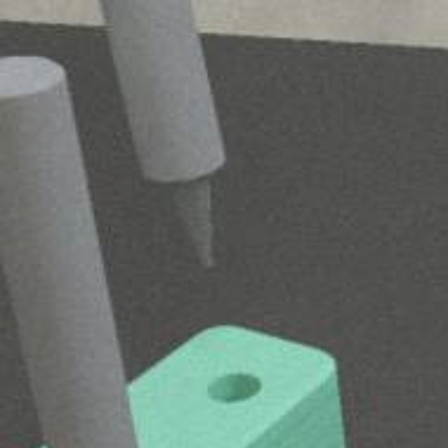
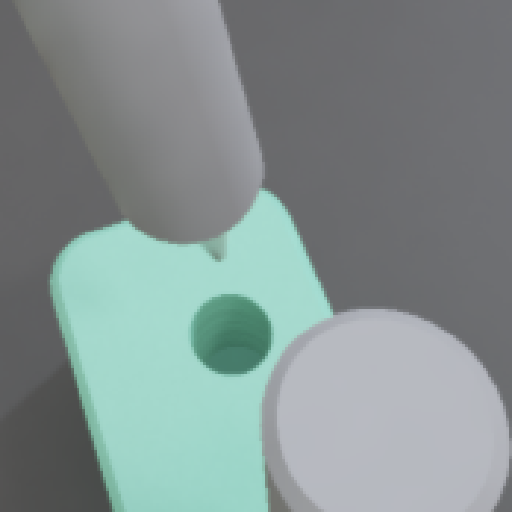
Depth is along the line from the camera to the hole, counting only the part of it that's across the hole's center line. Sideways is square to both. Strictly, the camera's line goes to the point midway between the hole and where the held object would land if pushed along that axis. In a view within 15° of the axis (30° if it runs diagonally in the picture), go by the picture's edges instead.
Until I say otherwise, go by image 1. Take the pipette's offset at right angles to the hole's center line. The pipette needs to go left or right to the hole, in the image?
Right
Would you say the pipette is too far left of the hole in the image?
Yes
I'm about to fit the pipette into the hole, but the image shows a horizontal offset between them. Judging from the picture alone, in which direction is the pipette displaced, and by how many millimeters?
Left, 1.4 mm.
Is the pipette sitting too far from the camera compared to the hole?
No
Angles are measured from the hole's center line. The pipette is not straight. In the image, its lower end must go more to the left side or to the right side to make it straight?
left
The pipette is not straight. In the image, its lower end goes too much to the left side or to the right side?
right
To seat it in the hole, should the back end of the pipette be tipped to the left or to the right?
right
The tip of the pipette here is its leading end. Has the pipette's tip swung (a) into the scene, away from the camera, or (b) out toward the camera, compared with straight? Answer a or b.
b
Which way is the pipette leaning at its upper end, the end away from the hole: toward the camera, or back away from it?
Back away from it
